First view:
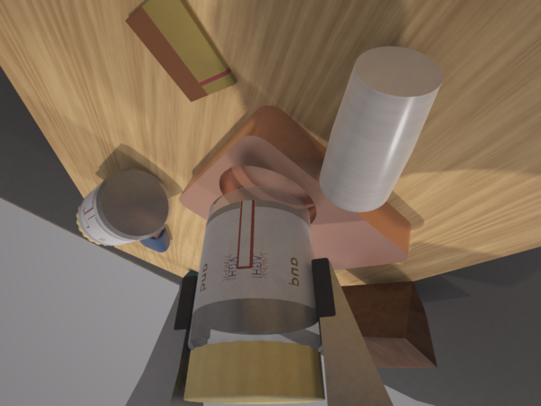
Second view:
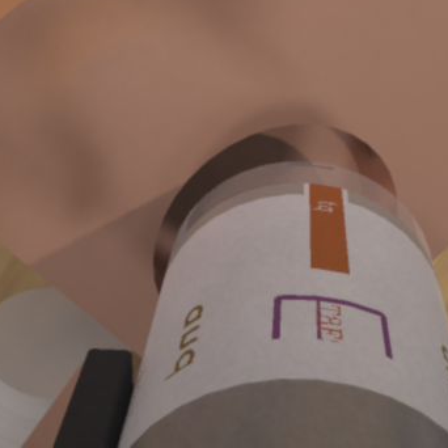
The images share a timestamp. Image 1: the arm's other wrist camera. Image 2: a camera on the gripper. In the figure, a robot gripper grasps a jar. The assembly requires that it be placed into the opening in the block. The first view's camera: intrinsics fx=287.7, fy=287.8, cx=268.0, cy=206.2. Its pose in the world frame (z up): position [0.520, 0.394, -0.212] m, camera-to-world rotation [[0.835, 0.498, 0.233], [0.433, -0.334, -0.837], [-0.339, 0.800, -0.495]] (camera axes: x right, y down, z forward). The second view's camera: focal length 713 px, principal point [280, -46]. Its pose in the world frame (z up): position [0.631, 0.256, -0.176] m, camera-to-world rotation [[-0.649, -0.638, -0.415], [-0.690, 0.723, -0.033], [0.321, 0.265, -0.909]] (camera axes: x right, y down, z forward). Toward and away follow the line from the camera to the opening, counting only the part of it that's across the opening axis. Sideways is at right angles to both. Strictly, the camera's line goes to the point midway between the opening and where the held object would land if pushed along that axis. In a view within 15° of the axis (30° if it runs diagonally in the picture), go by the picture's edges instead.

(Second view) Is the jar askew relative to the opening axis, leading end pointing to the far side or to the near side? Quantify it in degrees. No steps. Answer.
Far side, 10 degrees
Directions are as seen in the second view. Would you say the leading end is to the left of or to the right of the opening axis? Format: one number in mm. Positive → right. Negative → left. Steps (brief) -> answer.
Leading end at [300, 270], opening at [282, 240]
Gap along the axis ≈ 7.9 mm
Pushed straight in, it lands at [285, 240]
Its miss has a component of 2.7 px right
Scale that way ≈ 5.8 px/mm
Offset = 2.7 / 5.8 = 0.5 mm
Answer: +0.5
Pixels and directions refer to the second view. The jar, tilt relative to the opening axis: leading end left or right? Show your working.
Leading end at [300, 270]
30 mm back along its center line: [299, 433]
If it were straight, that would be at [382, 427]
The difference has a component of 76.2 px left
At about 8.17 px/mm, that's 76.2 / 8.17 = 9.3 mm
Its tail end leans asin(9.3 / 30) = 18° that way, so its leading end points right
Answer: Right
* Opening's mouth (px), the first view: [266, 201]
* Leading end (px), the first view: [258, 215]
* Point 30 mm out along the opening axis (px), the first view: [239, 262]
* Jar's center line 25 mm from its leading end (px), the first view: [257, 270]
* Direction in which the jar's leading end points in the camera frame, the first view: [0.00, -0.80, 0.60]
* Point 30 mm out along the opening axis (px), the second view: [352, 378]
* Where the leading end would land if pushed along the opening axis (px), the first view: [265, 201]
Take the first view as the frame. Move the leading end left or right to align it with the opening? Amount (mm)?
Right, 0.4 mm
